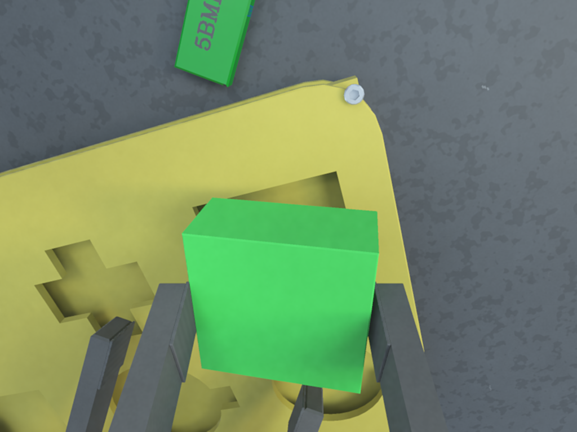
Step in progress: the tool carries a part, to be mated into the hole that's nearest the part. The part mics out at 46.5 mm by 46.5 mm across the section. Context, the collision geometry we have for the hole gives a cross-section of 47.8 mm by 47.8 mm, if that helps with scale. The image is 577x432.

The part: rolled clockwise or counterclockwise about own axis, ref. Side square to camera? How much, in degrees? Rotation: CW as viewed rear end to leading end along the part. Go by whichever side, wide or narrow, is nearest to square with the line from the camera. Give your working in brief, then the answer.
Across its leading end, its midline runs from (219, 263) to (368, 280)
Square to the camera, that would run from (219, 249) to (364, 293)
So it's rolled about 13° counterclockwise
=> Counterclockwise, 13 degrees

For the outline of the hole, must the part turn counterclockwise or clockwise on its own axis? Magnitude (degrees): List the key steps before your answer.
Across its leading end, its midline runs from (219, 263) to (368, 280)
Matched to the hole, that would run from (223, 280) to (367, 261)
So it's rolled about 17° clockwise
=> Counterclockwise, 17 degrees

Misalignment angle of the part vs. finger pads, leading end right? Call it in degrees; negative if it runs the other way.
10

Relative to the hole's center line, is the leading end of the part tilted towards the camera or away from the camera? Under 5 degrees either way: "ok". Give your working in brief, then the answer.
If it were straight, the part would be seen about 34° from end-on
It's seen about 37° from end-on
Its rear end leans 37 - 34 = 3° away from the camera, so its leading end points towards the camera
=> ok

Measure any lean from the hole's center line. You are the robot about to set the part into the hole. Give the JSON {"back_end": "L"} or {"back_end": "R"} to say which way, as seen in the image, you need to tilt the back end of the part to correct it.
{"back_end": "R"}

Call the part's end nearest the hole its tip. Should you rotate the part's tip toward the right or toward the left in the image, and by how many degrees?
Toward the left, 6°

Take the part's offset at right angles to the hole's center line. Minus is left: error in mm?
3.4 mm

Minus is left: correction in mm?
-3.4 mm

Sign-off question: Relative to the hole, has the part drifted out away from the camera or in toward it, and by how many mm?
In toward the camera, 1.5 mm

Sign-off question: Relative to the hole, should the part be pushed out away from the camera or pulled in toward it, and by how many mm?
Out away from the camera, 1.5 mm
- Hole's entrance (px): (283, 253)
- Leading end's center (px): (291, 271)
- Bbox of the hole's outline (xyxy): [192, 170, 367, 320]
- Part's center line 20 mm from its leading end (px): (278, 316)
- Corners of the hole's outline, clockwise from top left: (192, 207), (336, 170), (367, 296), (240, 320)
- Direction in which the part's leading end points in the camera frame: [0.18, -0.46, 0.87]
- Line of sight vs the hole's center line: 31 degrees

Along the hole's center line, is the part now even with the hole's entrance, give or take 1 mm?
No
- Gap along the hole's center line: 12.4 mm
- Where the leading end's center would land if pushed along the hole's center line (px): (293, 251)
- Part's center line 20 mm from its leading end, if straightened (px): (286, 314)
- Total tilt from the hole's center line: 7 degrees
